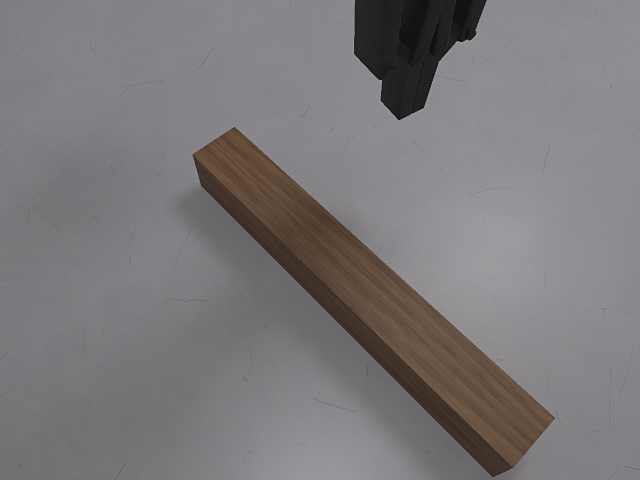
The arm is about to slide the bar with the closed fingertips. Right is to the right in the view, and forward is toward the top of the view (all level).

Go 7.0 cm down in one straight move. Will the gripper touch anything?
Yes.
